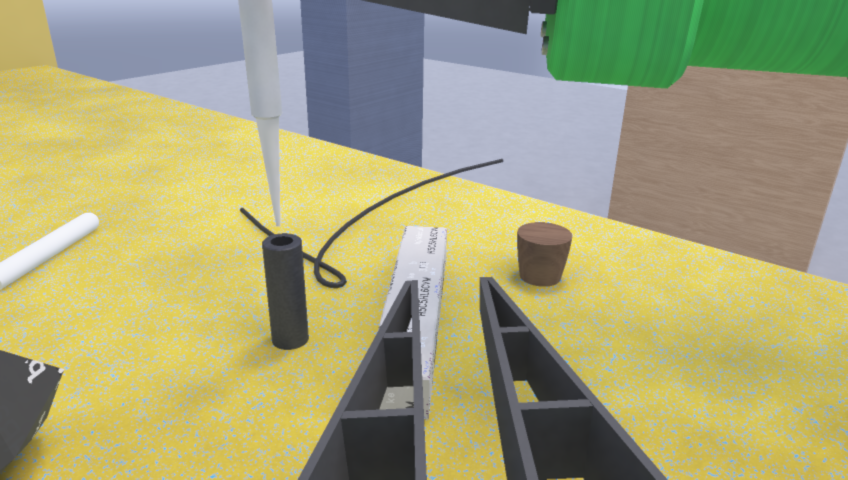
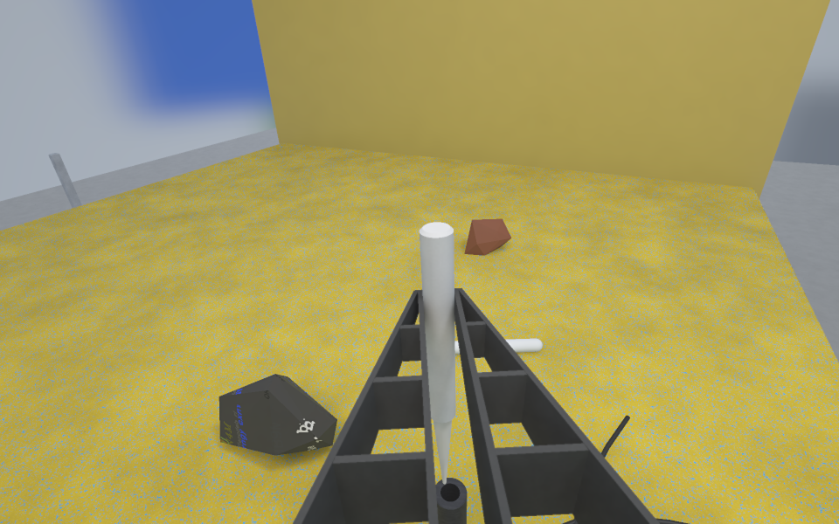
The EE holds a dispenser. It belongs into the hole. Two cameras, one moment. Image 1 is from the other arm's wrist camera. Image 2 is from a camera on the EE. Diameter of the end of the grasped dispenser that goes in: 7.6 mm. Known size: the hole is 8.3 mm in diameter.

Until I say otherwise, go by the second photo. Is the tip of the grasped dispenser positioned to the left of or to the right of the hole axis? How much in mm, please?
2.4 mm left

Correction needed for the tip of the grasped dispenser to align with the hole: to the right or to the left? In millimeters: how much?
2.4 mm right

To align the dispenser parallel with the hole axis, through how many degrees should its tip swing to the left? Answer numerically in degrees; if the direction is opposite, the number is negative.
1

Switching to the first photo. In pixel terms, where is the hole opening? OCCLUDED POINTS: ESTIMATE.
(281, 241)

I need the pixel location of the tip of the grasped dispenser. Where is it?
(278, 225)

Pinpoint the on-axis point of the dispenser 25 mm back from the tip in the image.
(271, 159)

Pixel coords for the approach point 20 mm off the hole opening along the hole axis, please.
(277, 190)

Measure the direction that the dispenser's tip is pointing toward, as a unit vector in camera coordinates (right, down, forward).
[-0.01, 0.90, 0.44]

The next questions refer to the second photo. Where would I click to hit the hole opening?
(450, 492)

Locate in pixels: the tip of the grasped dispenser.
(444, 482)

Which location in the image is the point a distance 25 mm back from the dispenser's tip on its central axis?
(443, 441)

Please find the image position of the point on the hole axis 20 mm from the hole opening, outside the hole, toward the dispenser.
(450, 461)

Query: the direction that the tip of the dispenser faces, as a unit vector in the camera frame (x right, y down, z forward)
[0.05, 0.88, 0.47]

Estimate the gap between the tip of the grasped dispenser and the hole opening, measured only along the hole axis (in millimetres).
7.2

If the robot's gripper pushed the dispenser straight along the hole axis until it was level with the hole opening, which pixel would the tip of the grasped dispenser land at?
(444, 493)

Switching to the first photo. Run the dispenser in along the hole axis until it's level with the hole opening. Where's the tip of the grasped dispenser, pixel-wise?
(280, 243)

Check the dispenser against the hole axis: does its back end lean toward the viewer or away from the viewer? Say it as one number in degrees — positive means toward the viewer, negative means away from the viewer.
0

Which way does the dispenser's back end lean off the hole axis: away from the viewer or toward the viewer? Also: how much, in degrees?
0°
